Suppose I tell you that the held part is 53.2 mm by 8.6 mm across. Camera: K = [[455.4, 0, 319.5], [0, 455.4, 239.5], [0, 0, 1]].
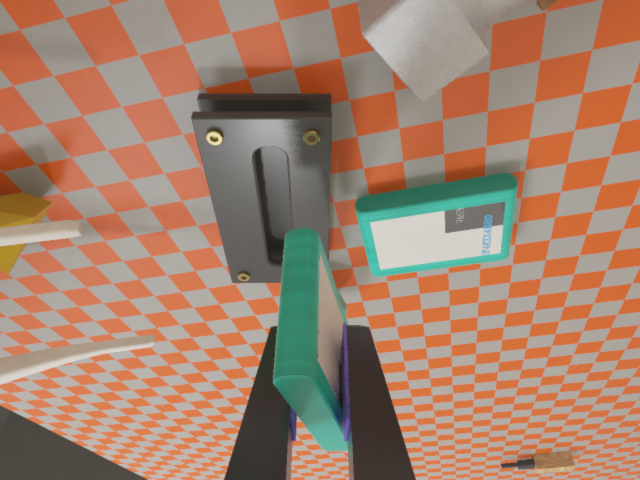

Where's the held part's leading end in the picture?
[321, 287]
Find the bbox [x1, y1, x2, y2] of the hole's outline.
[254, 148, 293, 266]
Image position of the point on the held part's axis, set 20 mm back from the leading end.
[320, 352]
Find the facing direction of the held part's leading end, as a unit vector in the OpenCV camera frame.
[0.02, -0.78, 0.63]
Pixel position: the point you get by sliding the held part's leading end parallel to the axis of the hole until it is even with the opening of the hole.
[321, 215]
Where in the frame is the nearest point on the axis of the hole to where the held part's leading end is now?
[269, 287]
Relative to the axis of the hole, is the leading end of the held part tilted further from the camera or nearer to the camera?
Nearer
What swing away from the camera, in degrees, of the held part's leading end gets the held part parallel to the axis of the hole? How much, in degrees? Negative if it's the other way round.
2
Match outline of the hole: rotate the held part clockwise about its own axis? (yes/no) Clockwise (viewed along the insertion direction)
Yes
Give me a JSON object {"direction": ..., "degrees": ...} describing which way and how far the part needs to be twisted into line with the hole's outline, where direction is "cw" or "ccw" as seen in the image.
{"direction": "cw", "degrees": 12}
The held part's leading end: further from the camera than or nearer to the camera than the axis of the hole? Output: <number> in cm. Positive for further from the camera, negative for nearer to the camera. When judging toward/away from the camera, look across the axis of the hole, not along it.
-0.10
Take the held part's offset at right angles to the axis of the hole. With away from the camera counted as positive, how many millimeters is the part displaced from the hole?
-1.0 mm
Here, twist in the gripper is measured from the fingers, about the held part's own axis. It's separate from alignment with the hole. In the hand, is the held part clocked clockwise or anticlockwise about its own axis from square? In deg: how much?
Anticlockwise, 12°
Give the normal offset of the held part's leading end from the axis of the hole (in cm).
1.46 cm
